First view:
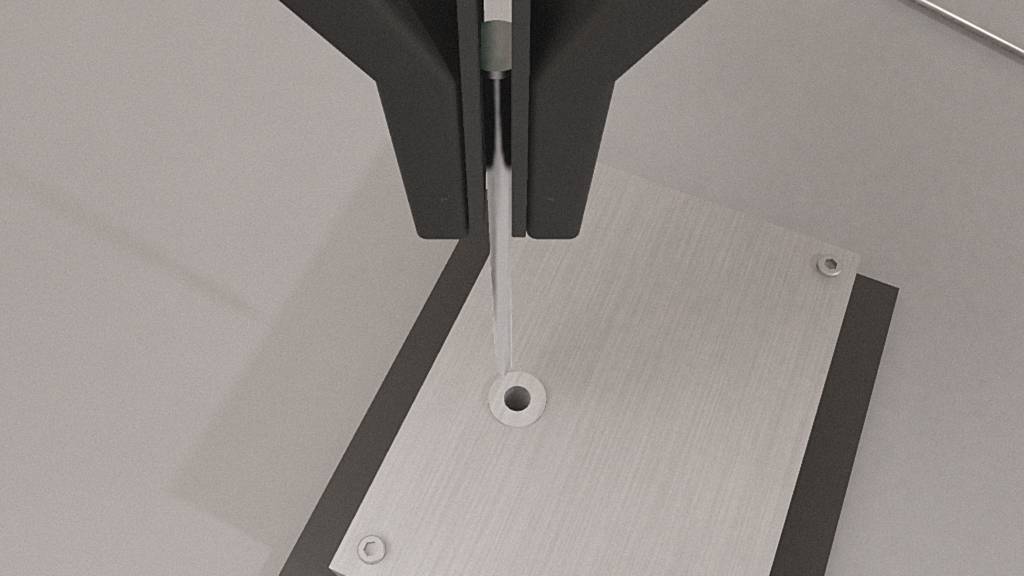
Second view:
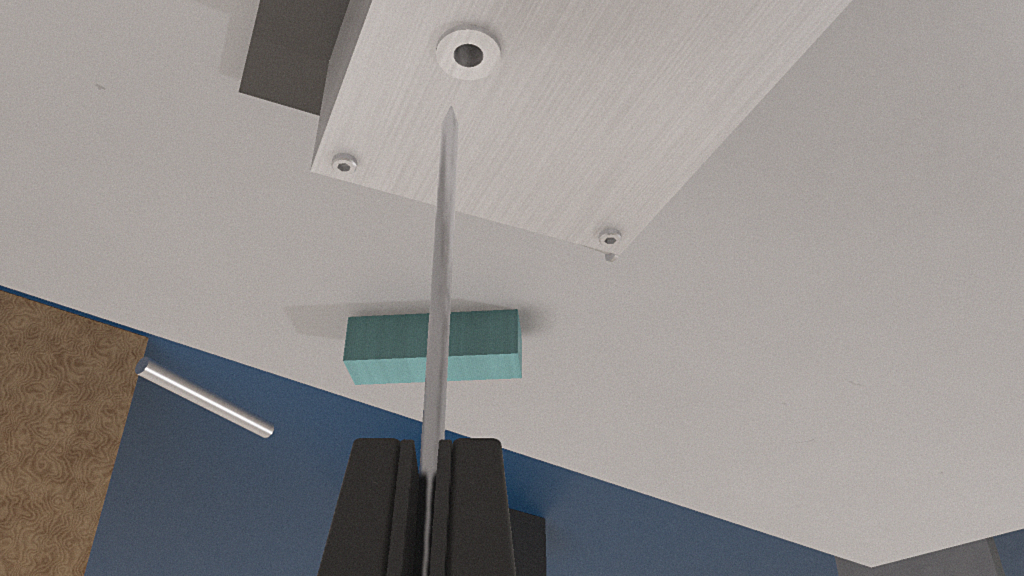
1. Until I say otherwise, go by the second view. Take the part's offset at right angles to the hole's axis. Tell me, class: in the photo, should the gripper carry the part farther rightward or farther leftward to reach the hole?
It should carry it farther rightward.
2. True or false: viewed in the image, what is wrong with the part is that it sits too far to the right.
False
